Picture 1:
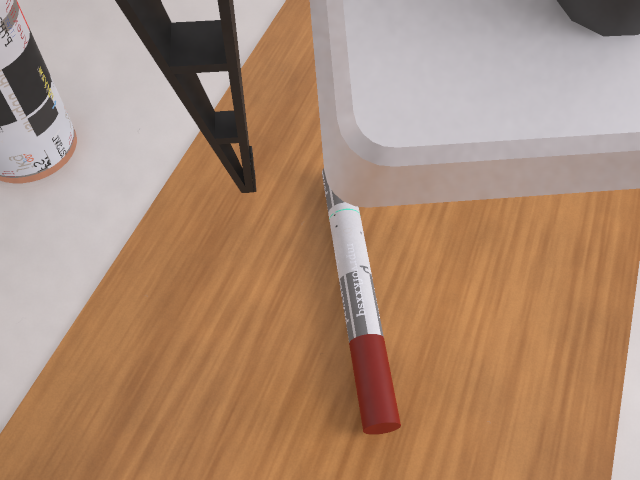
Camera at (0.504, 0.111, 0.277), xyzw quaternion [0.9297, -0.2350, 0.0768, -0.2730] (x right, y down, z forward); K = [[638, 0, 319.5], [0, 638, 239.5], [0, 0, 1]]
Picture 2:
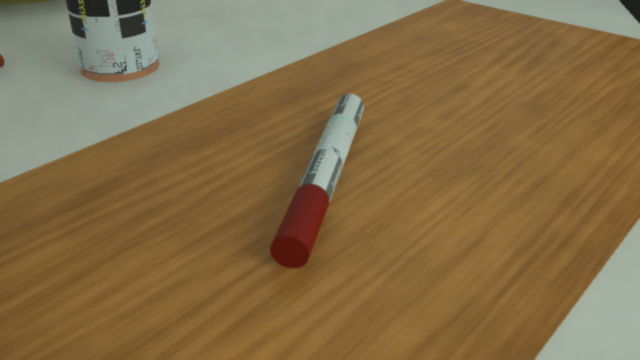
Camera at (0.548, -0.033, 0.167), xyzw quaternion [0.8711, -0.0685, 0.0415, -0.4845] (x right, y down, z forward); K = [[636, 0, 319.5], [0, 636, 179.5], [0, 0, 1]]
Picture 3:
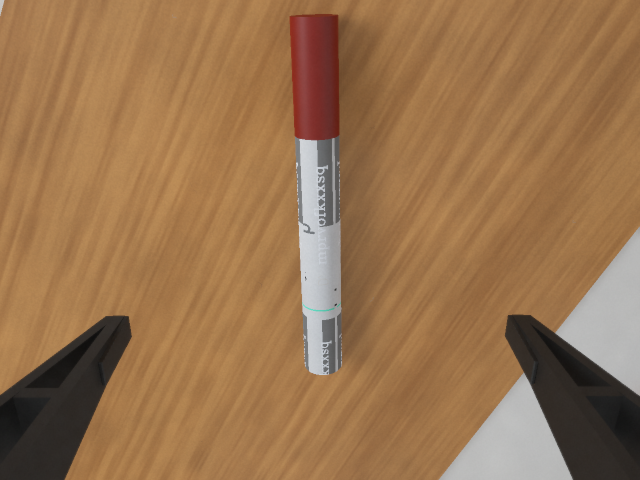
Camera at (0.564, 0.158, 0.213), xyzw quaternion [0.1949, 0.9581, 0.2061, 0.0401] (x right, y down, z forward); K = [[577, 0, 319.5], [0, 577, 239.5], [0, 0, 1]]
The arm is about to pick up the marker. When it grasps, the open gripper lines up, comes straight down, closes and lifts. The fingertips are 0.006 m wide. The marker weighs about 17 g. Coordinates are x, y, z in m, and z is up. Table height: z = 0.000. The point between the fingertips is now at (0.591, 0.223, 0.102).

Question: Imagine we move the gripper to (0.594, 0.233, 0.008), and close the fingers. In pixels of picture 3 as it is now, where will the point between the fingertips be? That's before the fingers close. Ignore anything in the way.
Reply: (320, 212)

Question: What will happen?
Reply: It's held firmly, and lifts cleanly.

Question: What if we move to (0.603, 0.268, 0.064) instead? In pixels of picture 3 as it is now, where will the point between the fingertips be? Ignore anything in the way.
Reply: (339, 383)

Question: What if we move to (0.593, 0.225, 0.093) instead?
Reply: (313, 314)

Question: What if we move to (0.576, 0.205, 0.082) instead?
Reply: (345, 200)
